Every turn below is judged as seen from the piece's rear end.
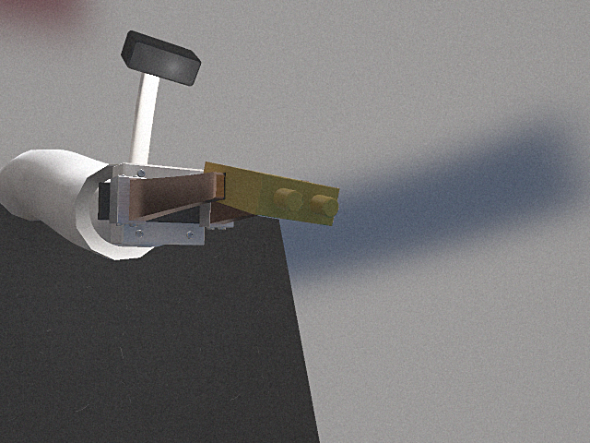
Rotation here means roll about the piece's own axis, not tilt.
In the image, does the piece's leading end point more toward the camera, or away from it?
toward
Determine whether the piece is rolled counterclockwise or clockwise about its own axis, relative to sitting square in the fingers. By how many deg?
5° counterclockwise
